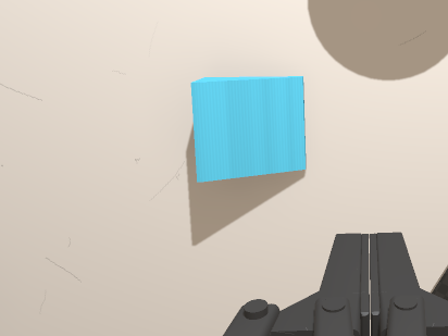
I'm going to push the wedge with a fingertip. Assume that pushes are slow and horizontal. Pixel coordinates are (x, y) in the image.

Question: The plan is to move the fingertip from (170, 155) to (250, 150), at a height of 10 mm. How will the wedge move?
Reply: It slides, and turns counterclockwise by about 35° (seen from above).
